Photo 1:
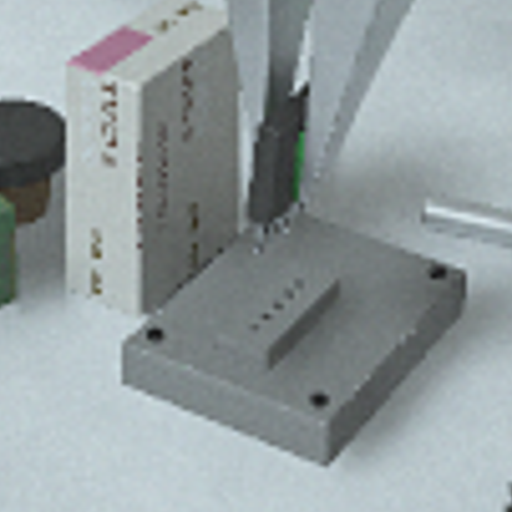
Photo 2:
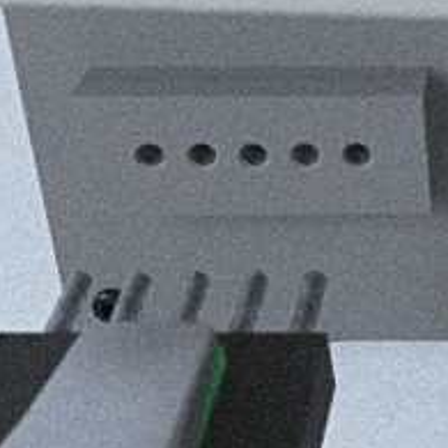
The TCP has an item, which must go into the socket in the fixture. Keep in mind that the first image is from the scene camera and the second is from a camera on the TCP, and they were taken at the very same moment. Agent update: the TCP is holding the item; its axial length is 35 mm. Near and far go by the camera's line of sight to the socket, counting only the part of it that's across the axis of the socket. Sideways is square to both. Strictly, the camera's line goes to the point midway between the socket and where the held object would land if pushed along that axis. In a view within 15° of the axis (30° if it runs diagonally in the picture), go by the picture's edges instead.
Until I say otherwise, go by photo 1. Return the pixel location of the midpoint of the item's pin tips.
(280, 230)
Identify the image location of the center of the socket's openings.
(279, 304)
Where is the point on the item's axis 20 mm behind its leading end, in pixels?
(290, 158)
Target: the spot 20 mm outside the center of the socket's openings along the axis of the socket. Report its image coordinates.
(281, 231)
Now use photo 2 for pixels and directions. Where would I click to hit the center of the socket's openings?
(254, 156)
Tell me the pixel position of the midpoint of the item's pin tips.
(198, 279)
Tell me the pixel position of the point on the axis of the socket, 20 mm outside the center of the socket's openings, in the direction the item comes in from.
(201, 277)
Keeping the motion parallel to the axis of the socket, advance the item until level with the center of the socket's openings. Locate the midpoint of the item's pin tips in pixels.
(252, 156)
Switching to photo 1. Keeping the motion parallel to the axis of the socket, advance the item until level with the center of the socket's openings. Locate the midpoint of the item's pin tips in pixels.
(278, 304)
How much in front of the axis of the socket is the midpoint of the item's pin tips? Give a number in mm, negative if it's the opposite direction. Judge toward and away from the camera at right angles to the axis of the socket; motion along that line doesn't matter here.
0.1
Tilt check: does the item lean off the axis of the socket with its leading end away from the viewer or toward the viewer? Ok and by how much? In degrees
3° away
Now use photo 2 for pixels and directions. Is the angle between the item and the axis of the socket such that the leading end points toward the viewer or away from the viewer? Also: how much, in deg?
6° toward
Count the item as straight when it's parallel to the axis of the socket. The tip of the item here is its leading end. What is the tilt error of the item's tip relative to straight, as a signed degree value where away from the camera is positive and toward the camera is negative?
-6°
